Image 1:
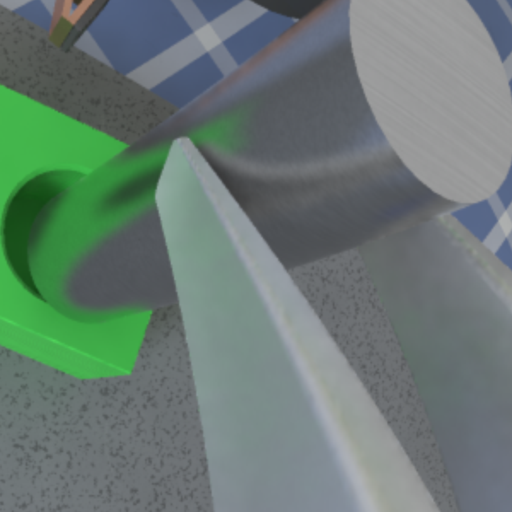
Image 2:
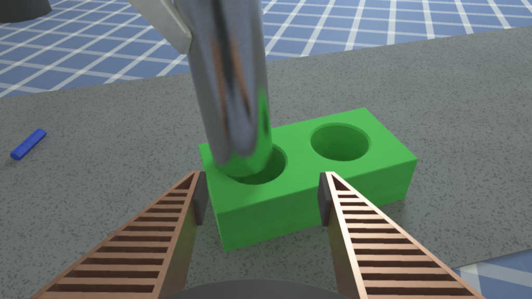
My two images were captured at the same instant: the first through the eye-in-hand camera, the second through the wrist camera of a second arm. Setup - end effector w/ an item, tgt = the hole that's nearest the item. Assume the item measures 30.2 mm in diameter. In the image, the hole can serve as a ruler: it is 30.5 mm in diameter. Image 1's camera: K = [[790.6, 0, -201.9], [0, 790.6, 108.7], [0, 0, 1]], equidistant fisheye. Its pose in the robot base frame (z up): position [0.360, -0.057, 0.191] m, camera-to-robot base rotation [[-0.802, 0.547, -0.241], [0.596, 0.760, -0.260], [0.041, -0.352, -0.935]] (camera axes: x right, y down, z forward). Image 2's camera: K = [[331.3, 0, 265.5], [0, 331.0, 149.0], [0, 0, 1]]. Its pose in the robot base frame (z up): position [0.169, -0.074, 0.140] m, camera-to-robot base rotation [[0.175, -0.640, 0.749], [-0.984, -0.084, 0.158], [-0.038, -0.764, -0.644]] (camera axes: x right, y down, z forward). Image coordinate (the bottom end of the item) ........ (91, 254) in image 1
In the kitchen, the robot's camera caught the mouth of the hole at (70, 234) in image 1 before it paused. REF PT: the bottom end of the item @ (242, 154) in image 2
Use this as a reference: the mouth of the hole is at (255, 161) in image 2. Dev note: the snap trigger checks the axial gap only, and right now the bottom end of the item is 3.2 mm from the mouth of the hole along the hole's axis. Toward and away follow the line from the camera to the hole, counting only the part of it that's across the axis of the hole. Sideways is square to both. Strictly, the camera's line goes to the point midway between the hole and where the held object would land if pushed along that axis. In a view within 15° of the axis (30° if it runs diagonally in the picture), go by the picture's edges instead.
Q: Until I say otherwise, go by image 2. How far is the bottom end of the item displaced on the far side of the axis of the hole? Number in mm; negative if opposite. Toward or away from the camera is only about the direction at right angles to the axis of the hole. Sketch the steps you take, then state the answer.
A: Image 2: tip at (242, 154), hole at (255, 161)
Image 1: tip at (91, 254), hole at (70, 234)
Let g be the gap along the axis, d the offset away from image 2's camera, and s the offset to the right in image 2
s ≈ -5.8 mm
In image 2 it looks 3.8 mm out along the axis: 0.74 g + 0.67 d + 0.02 s = 3.8
In image 1 it looks 1.9 mm out along the axis: 0.42 g - 0.81 d - 0.4 s = 1.9
Solving: g = 3.3 mm, d = 2.2 mm
=> 2.2

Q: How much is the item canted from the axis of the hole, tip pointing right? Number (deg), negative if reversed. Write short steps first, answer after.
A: Tip at (242, 154)
50 mm back along its center line: (227, 62)
If it were straight, that would be at (232, 60)
The difference has a component of 4.4 px left
At about 2.52 px/mm, that's 4.4 / 2.52 = 1.7 mm
Its tail end leans asin(1.7 / 50) = 2° that way, so its tip points right
=> 2

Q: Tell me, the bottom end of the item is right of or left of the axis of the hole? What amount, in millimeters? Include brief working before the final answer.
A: Tip at (242, 154), hole at (255, 161)
Gap along the axis ≈ 3.2 mm
Pushed straight in, it lands at (243, 159)
Its miss has a component of 11.6 px left
Scale that way ≈ 2.0 px/mm
Offset = 11.6 / 2.0 = 5.8 mm
=> 5.8 mm left

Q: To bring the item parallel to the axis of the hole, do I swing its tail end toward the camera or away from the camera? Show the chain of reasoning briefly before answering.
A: Tip at (242, 154)
50 mm back along its center line: (227, 62)
If it were straight, that would be at (232, 60)
The difference has a component of 1.8 px toward the camera
At about 1.09 px/mm, that's 1.8 / 1.09 = 1.7 mm
Its tail end leans asin(1.7 / 50) = 2° that way, so its tip points away from the camera
=> Away
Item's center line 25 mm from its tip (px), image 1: (147, 228)
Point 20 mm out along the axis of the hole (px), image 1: (106, 213)
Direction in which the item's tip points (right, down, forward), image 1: [-0.09, 0.36, 0.93]
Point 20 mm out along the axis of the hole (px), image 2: (252, 128)
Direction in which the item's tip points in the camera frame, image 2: [0.07, 0.74, 0.67]
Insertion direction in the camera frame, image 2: [0.04, 0.76, 0.64]
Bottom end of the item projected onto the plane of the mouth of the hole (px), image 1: (85, 257)

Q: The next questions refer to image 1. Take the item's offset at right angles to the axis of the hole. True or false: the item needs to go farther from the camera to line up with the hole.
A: False

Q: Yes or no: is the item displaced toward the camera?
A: No

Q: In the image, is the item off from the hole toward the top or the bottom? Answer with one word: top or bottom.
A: bottom
